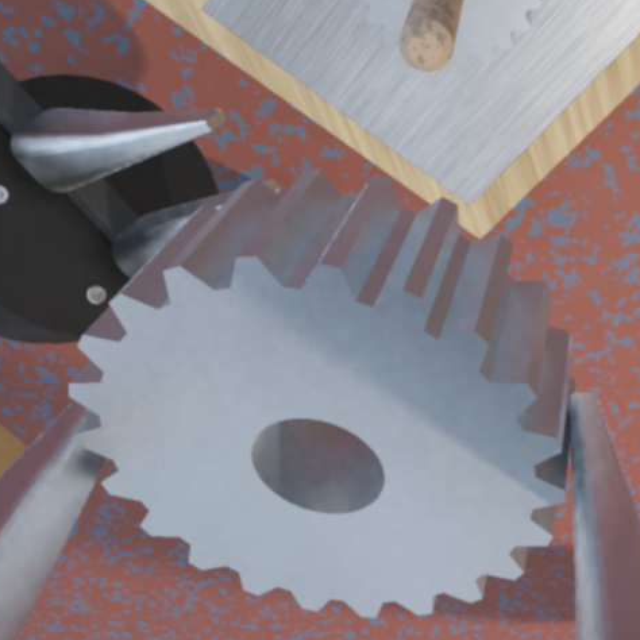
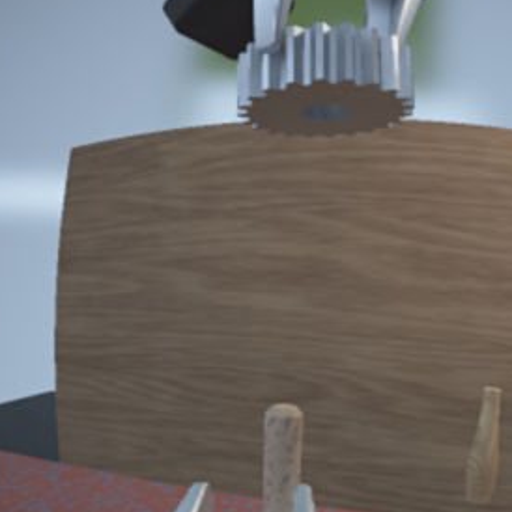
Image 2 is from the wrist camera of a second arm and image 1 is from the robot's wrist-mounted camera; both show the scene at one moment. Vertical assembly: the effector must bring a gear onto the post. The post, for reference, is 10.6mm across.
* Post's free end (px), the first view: (425, 49)
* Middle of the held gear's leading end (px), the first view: (364, 362)
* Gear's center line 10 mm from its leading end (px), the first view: (337, 423)
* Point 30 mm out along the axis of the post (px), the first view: (405, 118)
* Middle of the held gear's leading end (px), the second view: (325, 112)
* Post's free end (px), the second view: (284, 406)
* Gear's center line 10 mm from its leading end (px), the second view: (325, 81)
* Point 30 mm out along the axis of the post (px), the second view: (290, 297)
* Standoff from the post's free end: 83.7 mm
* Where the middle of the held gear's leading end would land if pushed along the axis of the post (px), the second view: (301, 408)
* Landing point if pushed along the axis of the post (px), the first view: (434, 72)
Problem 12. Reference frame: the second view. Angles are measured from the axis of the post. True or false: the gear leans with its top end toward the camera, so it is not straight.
True
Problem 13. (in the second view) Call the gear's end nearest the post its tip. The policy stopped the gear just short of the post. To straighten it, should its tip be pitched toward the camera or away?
Its tip should be pitched toward the camera.
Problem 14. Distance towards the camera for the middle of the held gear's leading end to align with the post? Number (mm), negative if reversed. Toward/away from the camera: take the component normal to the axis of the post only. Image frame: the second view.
-1.6
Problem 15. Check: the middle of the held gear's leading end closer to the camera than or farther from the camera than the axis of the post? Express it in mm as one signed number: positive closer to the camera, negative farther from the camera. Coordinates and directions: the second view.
1.6
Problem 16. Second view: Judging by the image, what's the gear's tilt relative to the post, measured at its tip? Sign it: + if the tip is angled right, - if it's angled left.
6°
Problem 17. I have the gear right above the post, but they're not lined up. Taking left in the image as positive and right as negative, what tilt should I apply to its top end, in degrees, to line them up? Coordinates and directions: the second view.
-6°
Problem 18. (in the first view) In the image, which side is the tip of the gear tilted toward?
Right
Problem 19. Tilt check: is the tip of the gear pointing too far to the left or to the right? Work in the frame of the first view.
right
